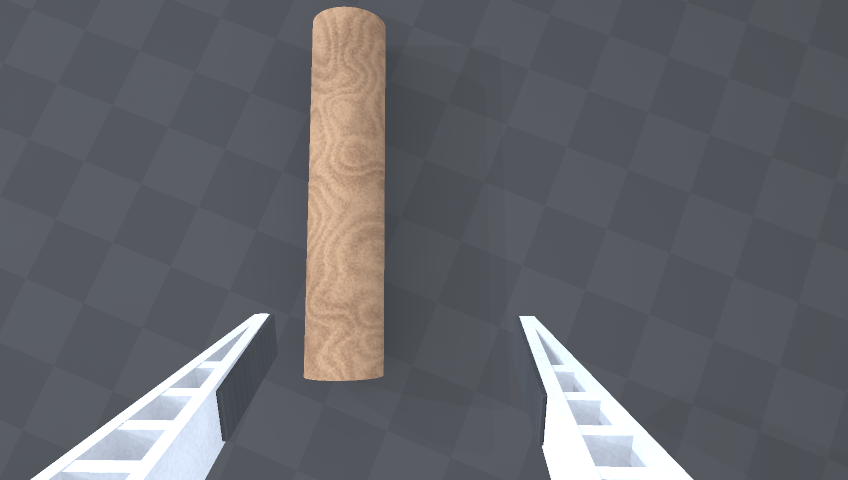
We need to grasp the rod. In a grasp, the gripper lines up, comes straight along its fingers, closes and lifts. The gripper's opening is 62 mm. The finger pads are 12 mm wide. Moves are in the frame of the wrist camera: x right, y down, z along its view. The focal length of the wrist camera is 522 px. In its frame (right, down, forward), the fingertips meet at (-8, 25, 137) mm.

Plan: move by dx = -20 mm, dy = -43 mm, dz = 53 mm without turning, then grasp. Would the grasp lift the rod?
Yes.

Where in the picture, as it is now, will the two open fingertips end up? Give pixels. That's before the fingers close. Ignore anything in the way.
(263, 190) and (433, 191)

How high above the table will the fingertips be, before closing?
12 mm
